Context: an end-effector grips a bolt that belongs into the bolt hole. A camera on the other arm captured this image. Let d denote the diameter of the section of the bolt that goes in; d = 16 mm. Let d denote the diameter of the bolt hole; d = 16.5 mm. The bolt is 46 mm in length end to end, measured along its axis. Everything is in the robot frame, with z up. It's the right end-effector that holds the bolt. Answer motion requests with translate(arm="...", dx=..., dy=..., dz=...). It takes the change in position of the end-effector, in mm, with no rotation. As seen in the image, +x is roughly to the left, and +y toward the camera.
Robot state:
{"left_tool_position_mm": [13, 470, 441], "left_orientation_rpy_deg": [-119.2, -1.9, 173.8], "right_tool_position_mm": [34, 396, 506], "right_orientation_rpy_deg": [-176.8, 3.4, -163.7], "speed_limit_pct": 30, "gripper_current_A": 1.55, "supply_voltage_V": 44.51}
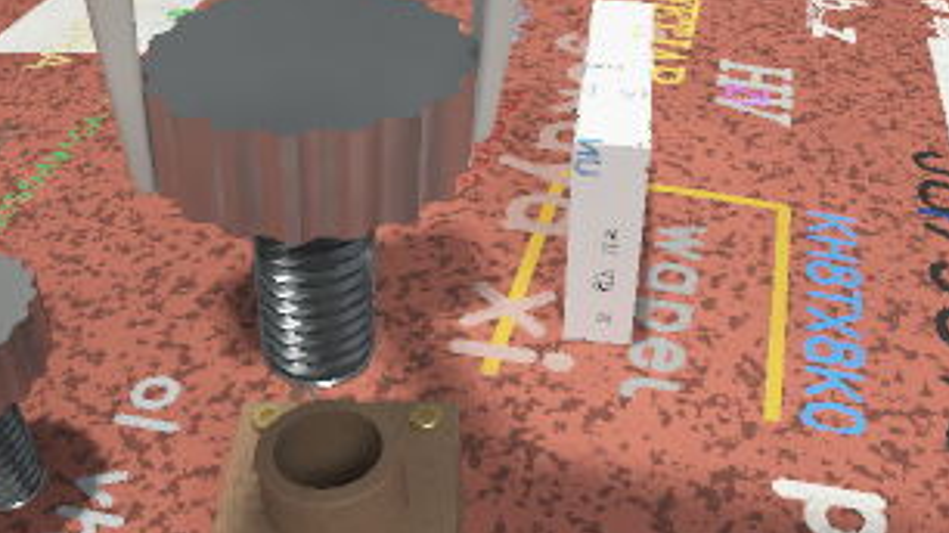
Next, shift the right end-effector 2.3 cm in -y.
translate(arm="right", dx=0, dy=-23, dz=0)

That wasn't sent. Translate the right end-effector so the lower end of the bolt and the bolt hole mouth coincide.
translate(arm="right", dx=1, dy=1, dz=-18)
